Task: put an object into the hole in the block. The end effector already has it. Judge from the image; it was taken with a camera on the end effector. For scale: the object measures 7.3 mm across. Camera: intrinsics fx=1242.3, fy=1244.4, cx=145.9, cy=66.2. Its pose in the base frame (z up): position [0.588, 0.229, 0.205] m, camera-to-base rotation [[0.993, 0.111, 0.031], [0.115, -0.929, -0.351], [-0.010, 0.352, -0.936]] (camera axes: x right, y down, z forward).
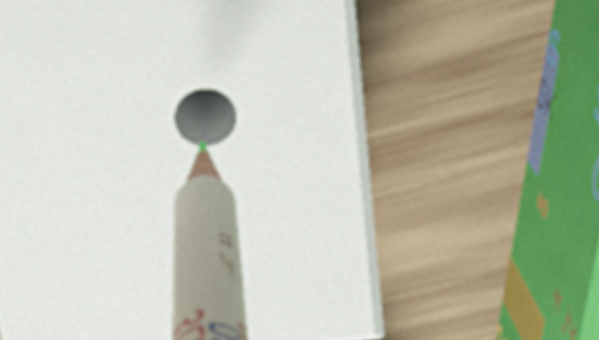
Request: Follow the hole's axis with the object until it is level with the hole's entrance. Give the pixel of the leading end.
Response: (200, 120)

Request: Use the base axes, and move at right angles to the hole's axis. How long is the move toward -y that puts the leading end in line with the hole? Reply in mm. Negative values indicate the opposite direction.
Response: 0

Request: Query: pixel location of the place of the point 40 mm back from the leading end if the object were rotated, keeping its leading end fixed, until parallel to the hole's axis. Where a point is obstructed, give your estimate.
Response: (216, 314)

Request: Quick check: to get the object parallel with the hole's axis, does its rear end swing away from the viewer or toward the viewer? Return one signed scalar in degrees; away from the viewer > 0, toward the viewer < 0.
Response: 0

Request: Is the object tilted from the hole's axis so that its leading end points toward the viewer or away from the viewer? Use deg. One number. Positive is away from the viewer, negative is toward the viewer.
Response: 0

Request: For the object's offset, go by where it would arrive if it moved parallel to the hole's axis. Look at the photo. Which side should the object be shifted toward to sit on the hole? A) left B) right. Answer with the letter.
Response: B

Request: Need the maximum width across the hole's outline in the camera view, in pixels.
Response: 65 px

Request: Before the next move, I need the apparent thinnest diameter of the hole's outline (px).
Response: 59 px

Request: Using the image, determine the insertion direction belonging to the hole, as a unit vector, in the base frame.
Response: [0.00, 0.00, -1.00]

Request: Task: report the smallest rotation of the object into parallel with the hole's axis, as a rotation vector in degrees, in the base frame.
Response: [0, 1, 0]

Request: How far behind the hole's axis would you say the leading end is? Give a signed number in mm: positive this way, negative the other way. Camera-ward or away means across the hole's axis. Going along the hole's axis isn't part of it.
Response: 0

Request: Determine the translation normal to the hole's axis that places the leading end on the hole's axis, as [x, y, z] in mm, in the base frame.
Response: [0.6, 0.4, 0.0]

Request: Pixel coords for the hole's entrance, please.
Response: (205, 117)

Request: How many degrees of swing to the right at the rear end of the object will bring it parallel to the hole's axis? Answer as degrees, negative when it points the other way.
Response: 1

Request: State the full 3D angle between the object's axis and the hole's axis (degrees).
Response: 1°
